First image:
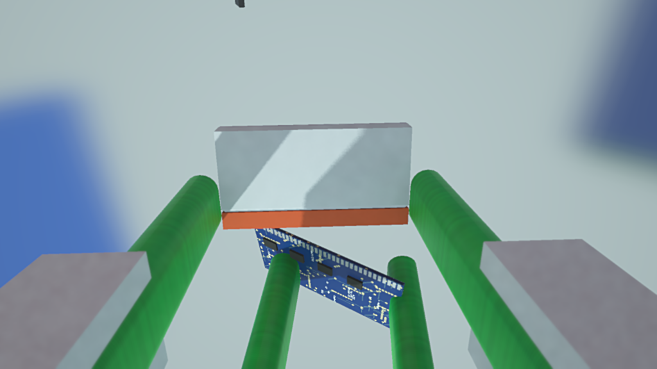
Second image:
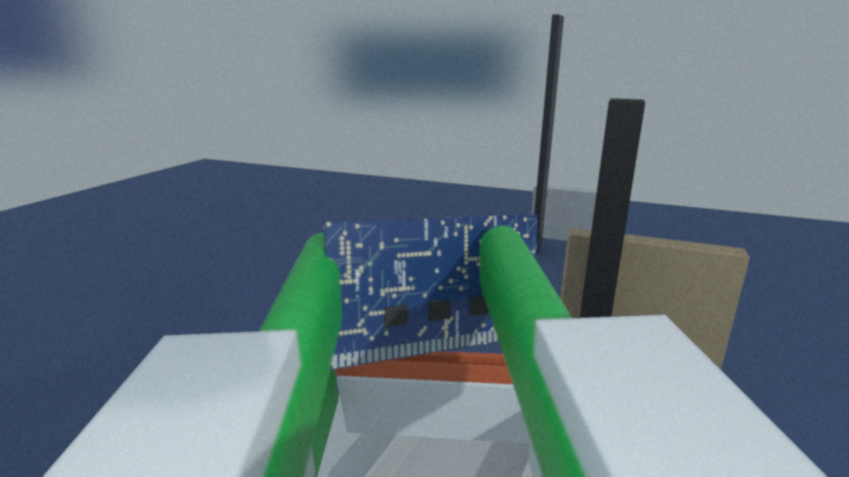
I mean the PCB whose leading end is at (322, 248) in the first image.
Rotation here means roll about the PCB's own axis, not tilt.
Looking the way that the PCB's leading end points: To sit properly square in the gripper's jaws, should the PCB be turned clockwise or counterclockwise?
clockwise
